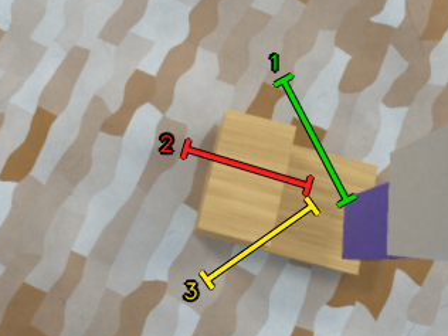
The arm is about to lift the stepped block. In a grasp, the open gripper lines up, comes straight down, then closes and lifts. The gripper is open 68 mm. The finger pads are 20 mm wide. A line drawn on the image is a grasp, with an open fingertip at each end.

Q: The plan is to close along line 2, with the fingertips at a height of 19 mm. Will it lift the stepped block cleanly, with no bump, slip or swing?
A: Yes
